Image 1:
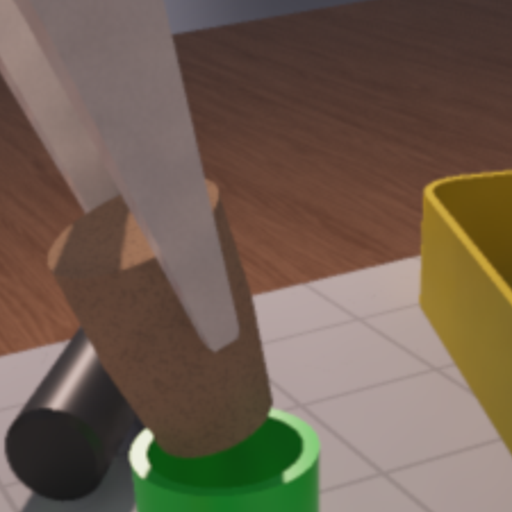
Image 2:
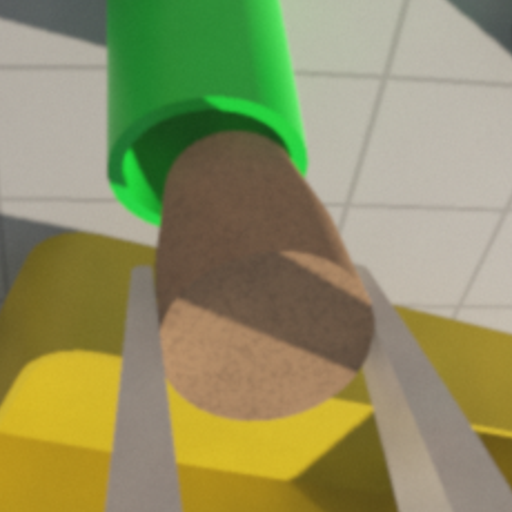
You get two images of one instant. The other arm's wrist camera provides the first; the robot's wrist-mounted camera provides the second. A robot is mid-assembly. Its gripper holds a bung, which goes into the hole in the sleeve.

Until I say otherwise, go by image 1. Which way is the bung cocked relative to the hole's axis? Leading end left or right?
right
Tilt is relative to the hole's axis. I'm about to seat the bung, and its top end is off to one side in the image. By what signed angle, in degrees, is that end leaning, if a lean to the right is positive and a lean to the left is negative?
-17°
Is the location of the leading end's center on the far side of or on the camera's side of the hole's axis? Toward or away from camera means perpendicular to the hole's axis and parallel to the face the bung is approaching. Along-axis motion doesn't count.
far side
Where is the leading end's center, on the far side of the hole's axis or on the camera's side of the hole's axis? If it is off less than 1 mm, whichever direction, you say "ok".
far side
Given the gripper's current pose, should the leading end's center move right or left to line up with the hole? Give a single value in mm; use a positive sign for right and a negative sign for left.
2
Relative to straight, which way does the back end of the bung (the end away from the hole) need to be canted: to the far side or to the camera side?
Far side
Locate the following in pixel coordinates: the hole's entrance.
(224, 447)
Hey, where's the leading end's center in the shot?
(213, 417)
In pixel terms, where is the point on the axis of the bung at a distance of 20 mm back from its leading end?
(177, 331)
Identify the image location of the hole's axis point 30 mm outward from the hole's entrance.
(215, 300)
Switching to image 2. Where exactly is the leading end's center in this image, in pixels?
(231, 190)
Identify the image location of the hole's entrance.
(207, 170)
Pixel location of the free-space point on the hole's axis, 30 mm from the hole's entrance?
(218, 307)
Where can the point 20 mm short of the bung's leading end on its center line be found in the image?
(247, 254)
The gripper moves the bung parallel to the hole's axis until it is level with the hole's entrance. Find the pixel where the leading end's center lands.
(229, 170)
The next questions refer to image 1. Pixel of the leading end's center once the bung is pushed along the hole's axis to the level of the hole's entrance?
(215, 439)
